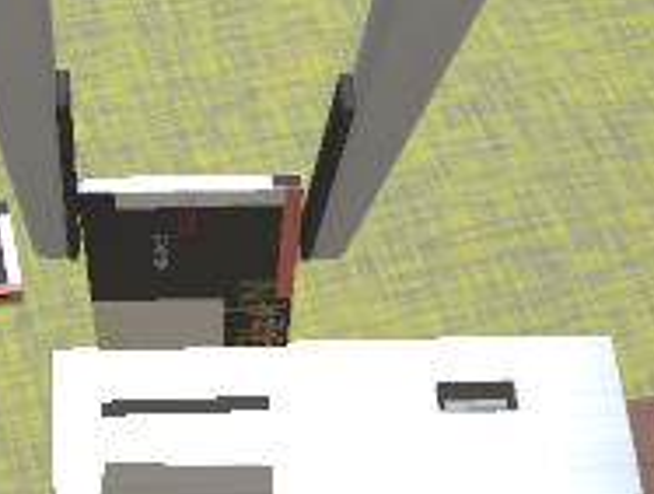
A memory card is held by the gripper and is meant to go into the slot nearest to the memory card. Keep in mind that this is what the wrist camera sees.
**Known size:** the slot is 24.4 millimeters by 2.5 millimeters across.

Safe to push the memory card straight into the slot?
Not yet. Tilt the memory card's rear end 3.5° to the right and 5.0° nearer to the camera, pivoting on its leading end. Twist it 2.1° anticlockwise, as seen from its rear end. Then slide it straight in.
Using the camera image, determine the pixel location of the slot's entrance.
(185, 405)
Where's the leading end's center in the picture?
(192, 343)
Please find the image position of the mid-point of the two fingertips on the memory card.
(189, 245)
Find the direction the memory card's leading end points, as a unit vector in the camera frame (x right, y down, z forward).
[0.05, 0.46, 0.88]
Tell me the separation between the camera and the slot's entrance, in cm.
17.7 cm
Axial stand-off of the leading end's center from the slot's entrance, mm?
20 mm
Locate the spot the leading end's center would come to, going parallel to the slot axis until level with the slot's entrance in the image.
(185, 406)
